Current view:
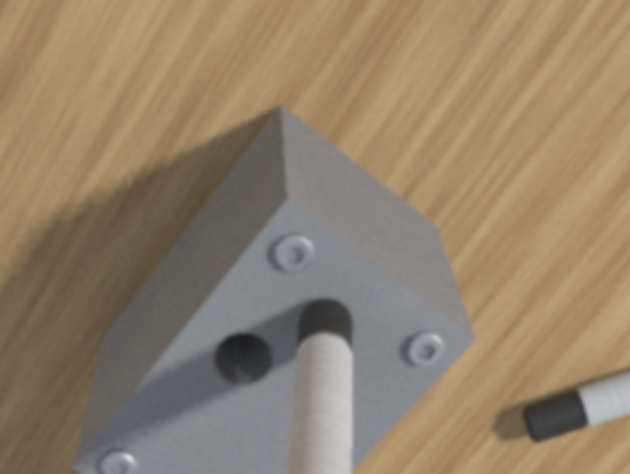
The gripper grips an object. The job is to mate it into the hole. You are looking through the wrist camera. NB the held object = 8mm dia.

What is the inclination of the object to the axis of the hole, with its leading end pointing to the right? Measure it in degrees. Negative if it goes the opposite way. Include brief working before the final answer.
Leading end at (325, 318)
30 mm back along its center line: (320, 429)
If it were straight, that would be at (337, 418)
The difference has a component of 16.7 px to the left
At about 7.71 px/mm, that's 16.7 / 7.71 = 2.2 mm
Its tail end leans asin(2.2 / 30) = 4° that way, so its leading end points to the right
Answer: 4
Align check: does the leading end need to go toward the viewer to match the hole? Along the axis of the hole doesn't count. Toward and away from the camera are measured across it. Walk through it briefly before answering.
Leading end at (325, 318), hole at (243, 360)
Gap along the axis ≈ 0.4 mm
Pushed straight in, it lands at (325, 317)
Its miss has a component of 38.4 px toward the viewer
Scale that way ≈ 6.0 px/mm
Offset = 38.4 / 6.0 = 6.4 mm
Answer: No
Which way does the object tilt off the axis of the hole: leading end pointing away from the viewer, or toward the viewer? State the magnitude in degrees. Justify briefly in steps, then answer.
If it were straight, the object would be seen about 25° from end-on
It's seen about 28° from end-on
Its tail end leans 28 - 25 = 3° away from the viewer, so its leading end points toward the viewer
Answer: 3 degrees toward
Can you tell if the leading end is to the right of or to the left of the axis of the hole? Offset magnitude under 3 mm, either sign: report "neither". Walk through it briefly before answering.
Leading end at (325, 318), hole at (243, 360)
Gap along the axis ≈ 0.4 mm
Pushed straight in, it lands at (325, 317)
Its miss has a component of 84.3 px to the right
Scale that way ≈ 6.61 px/mm
Offset = 84.3 / 6.61 = 12.8 mm
Answer: Right
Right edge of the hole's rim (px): (272, 358)
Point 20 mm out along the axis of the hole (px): (242, 425)
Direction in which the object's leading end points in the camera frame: [0.04, -0.60, 0.80]
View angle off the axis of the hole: 27 degrees
